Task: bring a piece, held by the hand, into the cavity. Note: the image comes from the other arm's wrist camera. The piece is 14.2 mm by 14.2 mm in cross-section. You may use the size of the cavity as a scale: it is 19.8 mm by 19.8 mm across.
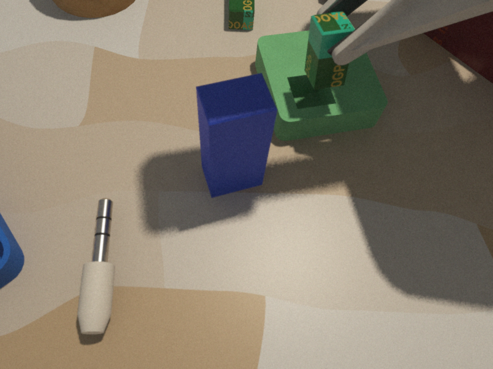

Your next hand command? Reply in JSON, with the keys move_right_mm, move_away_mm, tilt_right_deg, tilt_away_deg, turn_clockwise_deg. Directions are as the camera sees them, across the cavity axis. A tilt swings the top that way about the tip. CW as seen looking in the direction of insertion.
{"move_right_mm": -4.1, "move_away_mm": 4.4, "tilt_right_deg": 7, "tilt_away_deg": -9, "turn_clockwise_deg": 0}
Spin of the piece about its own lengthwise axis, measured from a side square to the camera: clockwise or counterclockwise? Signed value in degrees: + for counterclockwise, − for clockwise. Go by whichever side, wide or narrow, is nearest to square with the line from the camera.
25
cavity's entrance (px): (311, 90)
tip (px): (323, 79)
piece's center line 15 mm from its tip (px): (328, 51)
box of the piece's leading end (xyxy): [306, 68, 341, 89]
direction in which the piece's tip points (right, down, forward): [0.01, 0.61, 0.79]
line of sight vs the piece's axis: 52 degrees
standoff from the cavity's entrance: 14.9 mm
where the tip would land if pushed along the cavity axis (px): (317, 99)
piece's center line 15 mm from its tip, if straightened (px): (331, 55)
